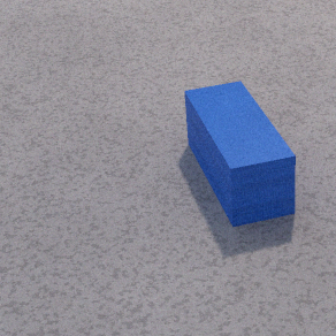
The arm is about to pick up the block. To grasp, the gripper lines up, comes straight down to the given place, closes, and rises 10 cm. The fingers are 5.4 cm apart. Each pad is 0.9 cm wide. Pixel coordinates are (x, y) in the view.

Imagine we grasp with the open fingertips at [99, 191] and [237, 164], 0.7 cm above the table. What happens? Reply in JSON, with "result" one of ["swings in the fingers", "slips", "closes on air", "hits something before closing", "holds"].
{"result": "hits something before closing"}
